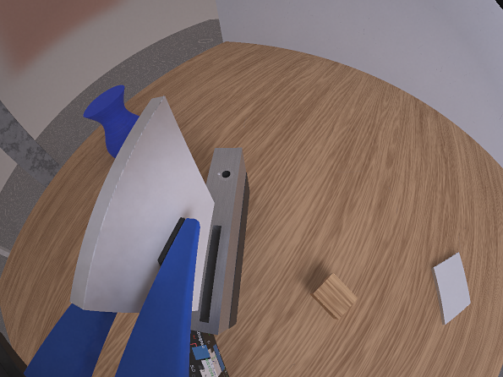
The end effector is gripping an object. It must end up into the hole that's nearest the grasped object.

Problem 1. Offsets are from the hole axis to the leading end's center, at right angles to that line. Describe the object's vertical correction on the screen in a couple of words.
Move it down
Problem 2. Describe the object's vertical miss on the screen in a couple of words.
Too far up
